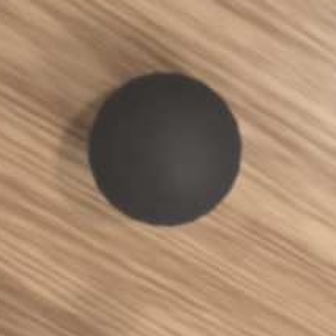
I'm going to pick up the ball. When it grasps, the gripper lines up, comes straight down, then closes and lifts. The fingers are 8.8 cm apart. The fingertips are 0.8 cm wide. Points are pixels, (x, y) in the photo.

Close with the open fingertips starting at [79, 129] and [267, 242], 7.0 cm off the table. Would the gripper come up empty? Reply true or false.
true
